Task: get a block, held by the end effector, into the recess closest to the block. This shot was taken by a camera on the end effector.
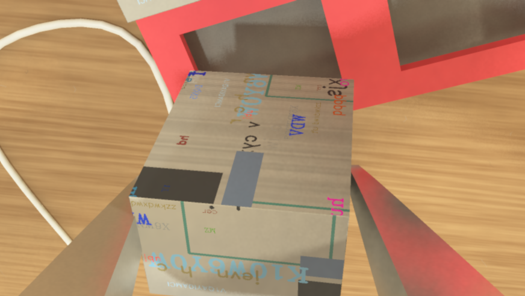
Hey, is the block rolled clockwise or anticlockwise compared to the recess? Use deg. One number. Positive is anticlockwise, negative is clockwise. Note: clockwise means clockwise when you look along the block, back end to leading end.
-17.1
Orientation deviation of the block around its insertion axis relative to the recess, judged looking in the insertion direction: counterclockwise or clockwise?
clockwise
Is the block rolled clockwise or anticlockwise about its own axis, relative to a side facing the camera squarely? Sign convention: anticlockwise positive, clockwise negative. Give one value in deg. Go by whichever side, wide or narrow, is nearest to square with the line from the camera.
11.1
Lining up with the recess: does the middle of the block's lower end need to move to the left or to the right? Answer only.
Left
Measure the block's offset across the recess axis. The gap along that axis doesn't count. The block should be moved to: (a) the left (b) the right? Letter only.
a
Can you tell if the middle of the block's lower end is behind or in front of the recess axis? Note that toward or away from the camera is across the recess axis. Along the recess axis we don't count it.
Behind
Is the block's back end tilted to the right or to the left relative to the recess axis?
Left
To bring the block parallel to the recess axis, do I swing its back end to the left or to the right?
Right
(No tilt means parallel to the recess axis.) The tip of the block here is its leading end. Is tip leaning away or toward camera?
toward
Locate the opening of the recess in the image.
(263, 60)
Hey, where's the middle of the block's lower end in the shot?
(270, 121)
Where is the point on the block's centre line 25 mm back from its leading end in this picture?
(260, 167)
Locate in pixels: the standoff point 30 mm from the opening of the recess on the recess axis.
(258, 99)
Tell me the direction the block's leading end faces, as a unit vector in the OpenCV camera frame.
[0.16, -0.62, 0.77]
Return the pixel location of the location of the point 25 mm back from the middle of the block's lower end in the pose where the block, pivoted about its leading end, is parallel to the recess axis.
(267, 166)
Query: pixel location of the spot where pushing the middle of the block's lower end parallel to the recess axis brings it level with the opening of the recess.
(274, 64)
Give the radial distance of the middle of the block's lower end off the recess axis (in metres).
0.0050 m
